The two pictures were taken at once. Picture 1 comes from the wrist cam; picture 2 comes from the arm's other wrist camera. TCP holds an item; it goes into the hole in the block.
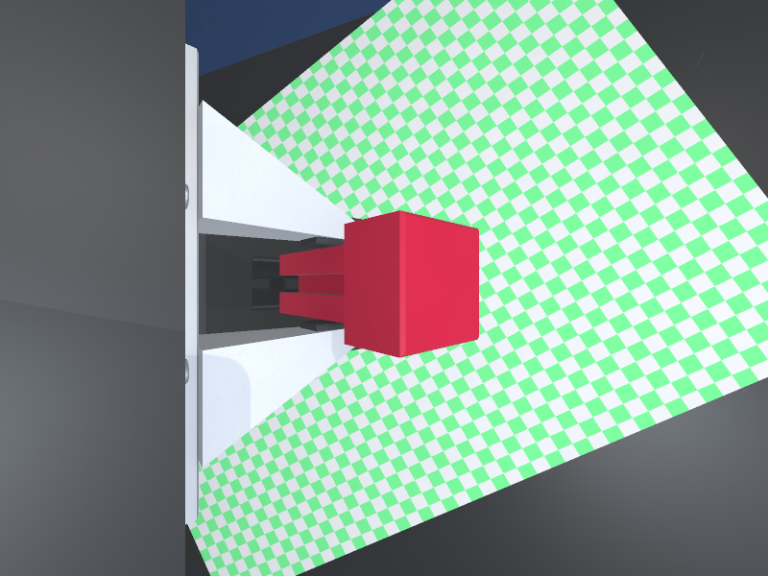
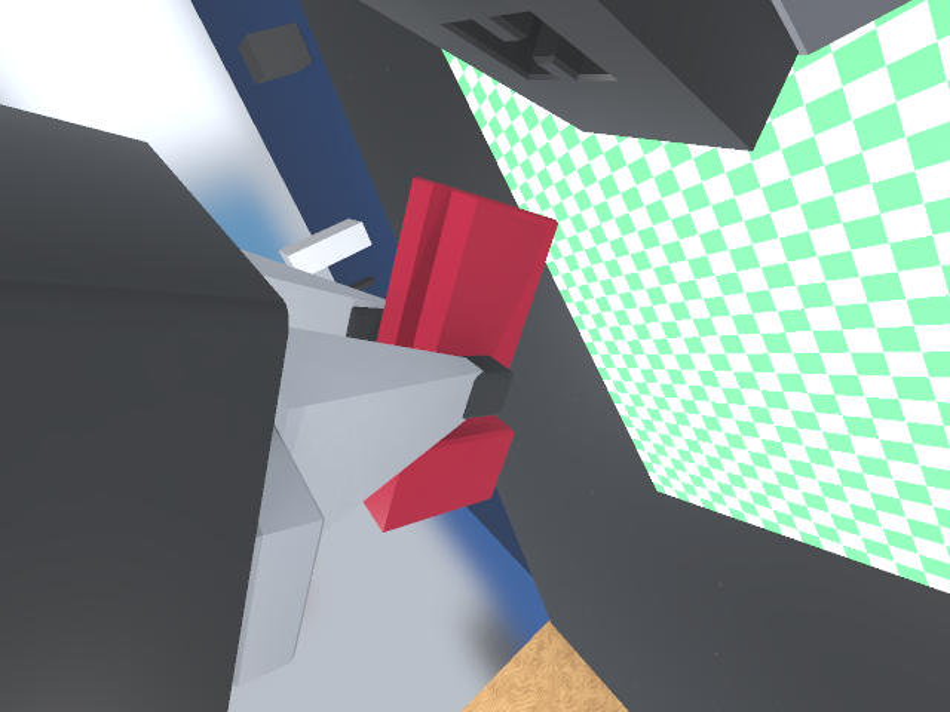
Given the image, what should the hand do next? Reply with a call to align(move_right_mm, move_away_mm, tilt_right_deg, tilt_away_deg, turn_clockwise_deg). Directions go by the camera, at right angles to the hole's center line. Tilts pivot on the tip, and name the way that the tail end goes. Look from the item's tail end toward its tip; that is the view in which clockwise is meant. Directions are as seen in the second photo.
align(0.1, -0.3, 0, 0, 0)
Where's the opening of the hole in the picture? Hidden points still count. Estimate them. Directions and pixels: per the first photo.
[278, 283]
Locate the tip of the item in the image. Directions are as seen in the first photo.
[305, 283]
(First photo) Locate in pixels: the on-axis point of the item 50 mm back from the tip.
[374, 284]
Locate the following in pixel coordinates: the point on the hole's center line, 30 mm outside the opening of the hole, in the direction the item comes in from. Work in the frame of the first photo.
[304, 283]
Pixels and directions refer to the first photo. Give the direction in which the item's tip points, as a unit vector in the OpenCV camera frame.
[-0.68, 0.00, 0.73]
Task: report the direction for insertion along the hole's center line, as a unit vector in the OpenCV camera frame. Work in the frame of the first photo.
[-0.67, 0.00, 0.74]
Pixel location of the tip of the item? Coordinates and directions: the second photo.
[486, 197]
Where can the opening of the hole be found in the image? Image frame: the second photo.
[528, 52]
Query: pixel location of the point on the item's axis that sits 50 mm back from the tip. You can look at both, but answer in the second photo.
[434, 383]
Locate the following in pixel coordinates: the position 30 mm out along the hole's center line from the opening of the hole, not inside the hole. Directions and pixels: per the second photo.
[487, 195]
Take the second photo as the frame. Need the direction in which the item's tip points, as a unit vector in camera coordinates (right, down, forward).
[0.28, -0.90, -0.33]
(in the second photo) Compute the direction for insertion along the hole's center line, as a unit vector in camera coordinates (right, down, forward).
[0.29, -0.90, -0.32]
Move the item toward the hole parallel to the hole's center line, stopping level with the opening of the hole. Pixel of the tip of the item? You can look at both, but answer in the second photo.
[528, 52]
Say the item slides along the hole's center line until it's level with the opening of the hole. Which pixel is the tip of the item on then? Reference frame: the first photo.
[278, 283]
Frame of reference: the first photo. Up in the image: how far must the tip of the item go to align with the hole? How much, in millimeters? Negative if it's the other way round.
+0.3
